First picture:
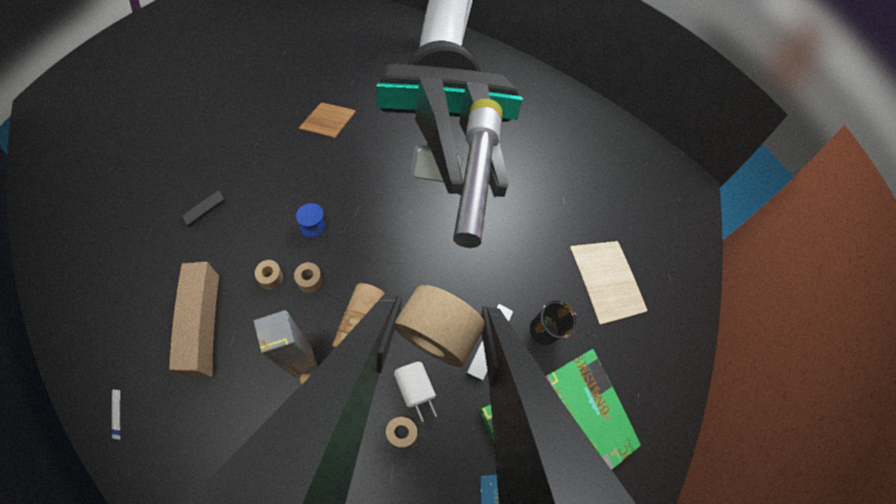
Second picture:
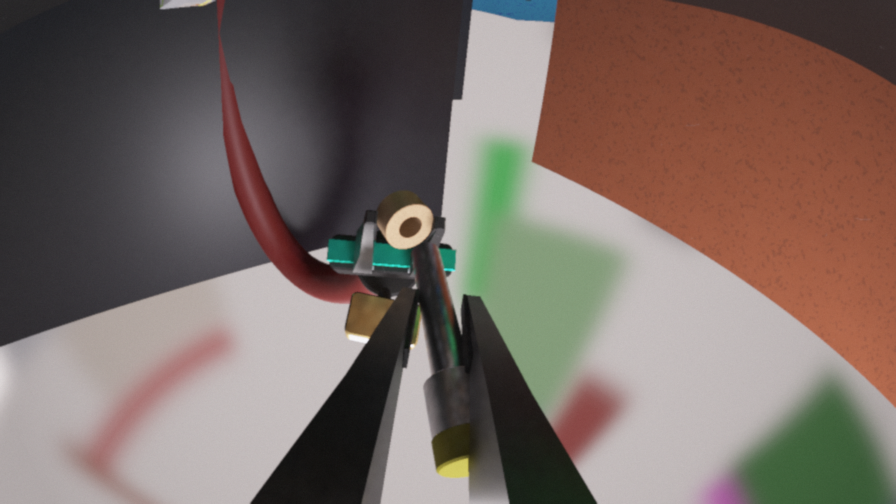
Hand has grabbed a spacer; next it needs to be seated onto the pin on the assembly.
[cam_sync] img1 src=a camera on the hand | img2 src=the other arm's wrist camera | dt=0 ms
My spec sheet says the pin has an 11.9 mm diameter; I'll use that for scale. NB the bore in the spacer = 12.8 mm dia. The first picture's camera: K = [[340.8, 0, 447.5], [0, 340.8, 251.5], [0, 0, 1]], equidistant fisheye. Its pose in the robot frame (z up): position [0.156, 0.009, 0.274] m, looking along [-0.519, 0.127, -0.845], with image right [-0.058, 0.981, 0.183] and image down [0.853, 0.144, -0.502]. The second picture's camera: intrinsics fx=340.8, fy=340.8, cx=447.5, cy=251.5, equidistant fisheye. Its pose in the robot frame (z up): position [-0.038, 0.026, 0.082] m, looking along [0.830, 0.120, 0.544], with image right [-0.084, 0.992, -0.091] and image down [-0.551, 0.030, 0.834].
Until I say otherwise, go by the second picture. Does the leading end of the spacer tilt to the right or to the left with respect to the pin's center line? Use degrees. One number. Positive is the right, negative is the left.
19
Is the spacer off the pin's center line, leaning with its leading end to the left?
no
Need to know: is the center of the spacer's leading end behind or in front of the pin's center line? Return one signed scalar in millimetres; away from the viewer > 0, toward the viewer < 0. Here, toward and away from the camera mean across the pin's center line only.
6.5
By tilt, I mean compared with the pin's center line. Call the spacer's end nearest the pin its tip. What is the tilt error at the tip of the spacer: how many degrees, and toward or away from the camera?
8° away from the camera
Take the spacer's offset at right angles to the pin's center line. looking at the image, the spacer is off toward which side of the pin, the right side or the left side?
the left side
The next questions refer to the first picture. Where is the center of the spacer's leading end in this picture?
(450, 308)
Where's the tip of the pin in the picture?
(467, 240)
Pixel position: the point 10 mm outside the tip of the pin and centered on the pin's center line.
(464, 261)
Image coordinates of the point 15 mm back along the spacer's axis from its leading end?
(427, 345)
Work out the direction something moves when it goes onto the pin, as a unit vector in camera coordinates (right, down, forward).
[0.16, -0.85, 0.50]
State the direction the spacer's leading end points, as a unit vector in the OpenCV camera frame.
[0.49, -0.75, 0.44]
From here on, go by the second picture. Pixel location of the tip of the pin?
(425, 253)
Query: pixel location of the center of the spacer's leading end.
(410, 227)
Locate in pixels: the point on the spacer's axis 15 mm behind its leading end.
(398, 212)
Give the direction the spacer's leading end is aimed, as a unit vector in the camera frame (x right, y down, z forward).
[0.49, 0.59, -0.64]
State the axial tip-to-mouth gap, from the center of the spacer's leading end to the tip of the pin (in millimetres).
33.0 mm
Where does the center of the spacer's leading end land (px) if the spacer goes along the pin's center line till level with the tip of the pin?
(417, 267)
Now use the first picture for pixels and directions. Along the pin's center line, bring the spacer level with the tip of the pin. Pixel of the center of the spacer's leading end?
(463, 229)
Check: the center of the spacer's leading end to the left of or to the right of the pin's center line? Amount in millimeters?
left, 2.2 mm
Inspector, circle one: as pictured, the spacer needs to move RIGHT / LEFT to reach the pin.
Right
